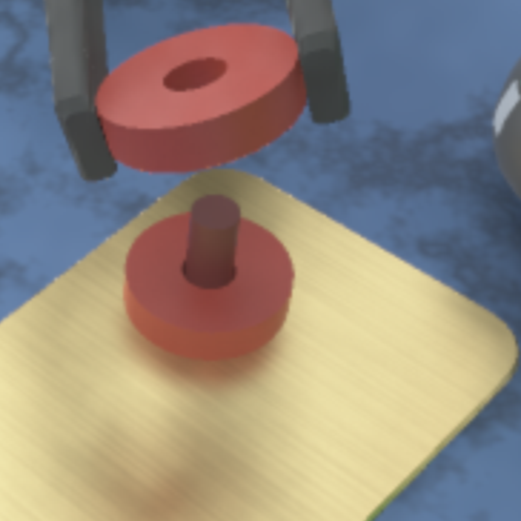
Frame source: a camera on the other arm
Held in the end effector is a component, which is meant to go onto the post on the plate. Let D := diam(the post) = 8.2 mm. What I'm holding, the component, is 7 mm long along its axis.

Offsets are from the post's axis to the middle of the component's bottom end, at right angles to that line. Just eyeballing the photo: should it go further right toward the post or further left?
It should go further right.
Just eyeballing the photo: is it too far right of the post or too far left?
It's too far left.
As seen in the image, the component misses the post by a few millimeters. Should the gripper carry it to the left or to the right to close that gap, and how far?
To the right, 2.9 mm
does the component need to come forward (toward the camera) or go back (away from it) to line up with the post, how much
back, 10.1 mm
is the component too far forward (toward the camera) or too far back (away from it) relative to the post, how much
too far forward, 10.1 mm
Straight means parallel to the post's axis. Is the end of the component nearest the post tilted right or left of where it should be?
right
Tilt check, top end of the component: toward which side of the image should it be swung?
Right
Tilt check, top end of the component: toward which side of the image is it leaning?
Left
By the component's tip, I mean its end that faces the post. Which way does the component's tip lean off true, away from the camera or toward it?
Toward
